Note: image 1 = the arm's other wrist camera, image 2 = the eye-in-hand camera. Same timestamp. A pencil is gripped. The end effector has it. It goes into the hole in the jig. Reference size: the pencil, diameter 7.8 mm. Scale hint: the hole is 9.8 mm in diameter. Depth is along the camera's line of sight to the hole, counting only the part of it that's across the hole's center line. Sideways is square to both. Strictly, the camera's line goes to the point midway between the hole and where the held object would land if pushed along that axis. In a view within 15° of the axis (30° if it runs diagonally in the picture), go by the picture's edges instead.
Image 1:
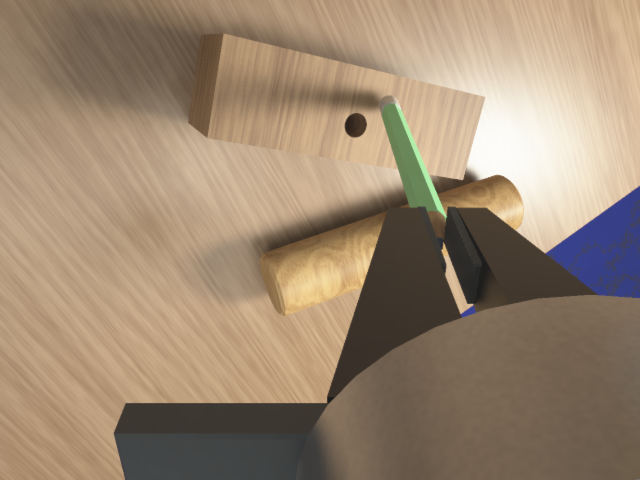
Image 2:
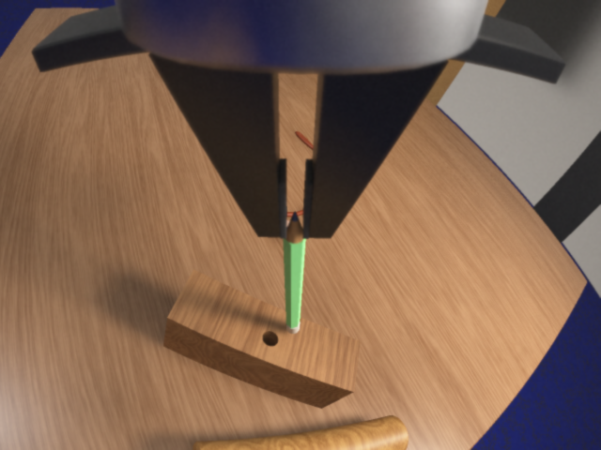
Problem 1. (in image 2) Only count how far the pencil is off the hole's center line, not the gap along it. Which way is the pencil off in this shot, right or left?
It's off to the right.
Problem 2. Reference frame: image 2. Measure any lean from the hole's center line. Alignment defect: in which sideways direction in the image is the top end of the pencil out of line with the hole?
Left
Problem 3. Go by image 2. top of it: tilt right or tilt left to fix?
right
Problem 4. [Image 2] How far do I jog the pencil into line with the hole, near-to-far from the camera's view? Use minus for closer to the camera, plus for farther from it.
-14 mm
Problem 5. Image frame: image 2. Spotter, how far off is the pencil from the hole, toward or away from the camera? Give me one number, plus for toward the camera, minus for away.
-14 mm
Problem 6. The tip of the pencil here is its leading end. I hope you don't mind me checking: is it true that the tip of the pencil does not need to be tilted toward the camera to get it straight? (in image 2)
No
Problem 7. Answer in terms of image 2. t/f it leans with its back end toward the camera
true
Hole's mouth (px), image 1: (355, 125)
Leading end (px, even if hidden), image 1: (388, 104)
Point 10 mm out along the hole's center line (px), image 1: (366, 128)
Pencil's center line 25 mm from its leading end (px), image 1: (395, 124)
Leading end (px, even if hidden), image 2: (292, 328)
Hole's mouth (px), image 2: (270, 338)
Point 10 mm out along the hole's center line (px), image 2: (276, 331)
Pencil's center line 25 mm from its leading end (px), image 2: (293, 314)
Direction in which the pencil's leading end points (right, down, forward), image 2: [-0.03, 0.57, 0.82]
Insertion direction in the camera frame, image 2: [-0.39, 0.65, 0.65]
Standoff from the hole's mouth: 3 mm
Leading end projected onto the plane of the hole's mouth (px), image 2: (290, 330)
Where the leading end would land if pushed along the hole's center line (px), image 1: (384, 103)
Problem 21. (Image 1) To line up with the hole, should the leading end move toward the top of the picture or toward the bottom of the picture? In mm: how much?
11 mm down
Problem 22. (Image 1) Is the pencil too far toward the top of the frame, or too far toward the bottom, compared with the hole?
Too far toward the top
